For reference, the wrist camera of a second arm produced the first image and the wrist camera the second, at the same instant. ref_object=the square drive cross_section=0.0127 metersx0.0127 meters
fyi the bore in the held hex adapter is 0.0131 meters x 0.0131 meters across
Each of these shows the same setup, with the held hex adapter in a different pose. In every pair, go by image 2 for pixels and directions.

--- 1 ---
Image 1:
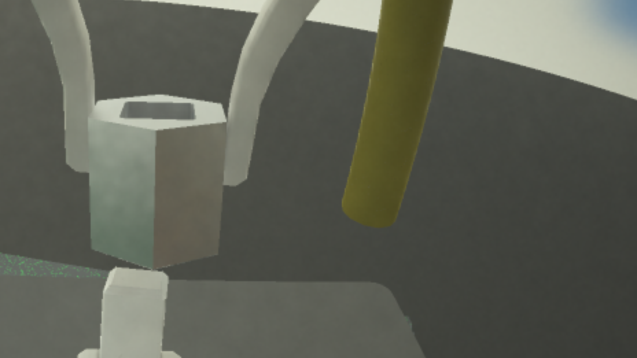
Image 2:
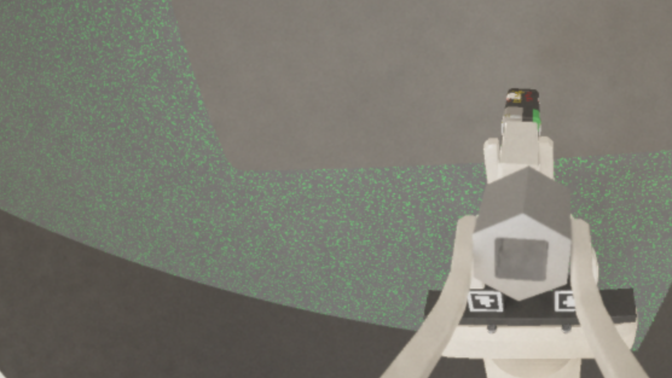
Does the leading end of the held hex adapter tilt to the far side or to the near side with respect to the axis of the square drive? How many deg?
8° to the near side
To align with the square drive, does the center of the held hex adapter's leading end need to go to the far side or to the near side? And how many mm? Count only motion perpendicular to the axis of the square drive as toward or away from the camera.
2.7 mm to the near side
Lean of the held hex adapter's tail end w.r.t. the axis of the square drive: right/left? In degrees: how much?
3° left
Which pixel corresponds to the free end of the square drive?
[517, 185]

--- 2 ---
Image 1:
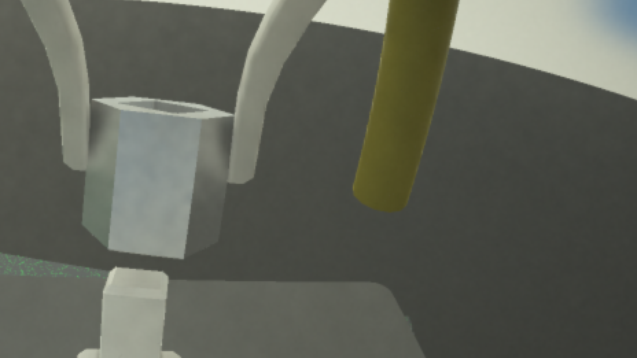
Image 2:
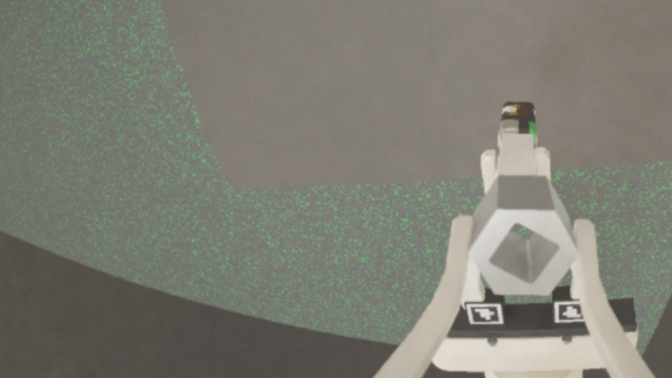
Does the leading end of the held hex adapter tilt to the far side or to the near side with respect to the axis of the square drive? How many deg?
1° to the near side
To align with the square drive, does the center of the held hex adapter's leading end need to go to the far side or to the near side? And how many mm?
1.6 mm to the near side
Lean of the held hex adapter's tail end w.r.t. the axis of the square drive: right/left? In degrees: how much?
2° right
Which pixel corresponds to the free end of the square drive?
[515, 195]

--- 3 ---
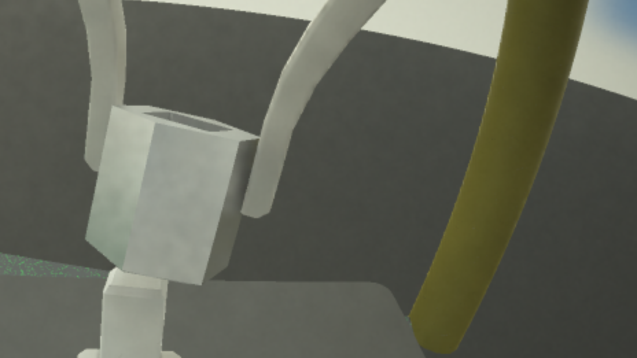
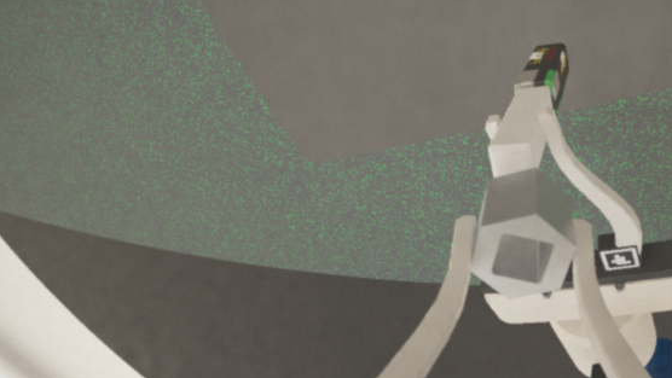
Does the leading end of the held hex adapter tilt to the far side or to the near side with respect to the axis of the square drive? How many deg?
4° to the far side
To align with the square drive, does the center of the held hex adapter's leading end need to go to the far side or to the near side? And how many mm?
6.8 mm to the near side
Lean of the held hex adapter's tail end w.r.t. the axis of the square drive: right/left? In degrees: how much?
7° right
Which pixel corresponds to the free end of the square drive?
[510, 165]

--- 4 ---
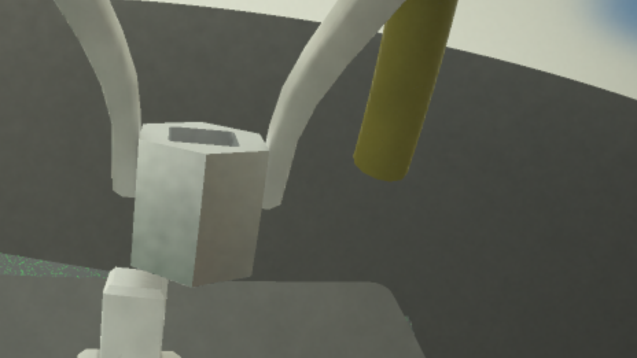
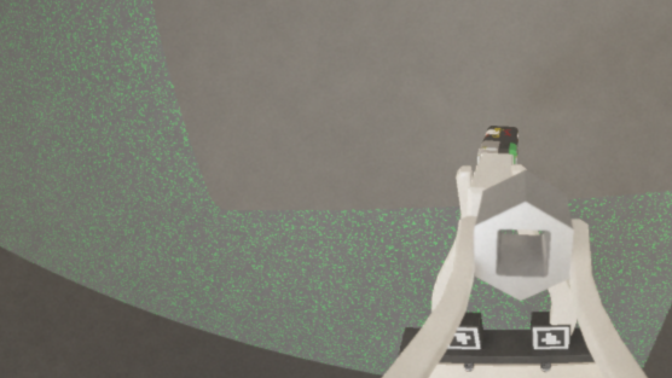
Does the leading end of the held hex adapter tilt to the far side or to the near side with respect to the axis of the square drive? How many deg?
4° to the near side
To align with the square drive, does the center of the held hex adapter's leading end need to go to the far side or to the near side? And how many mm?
1.6 mm to the far side
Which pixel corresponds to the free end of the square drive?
[487, 209]
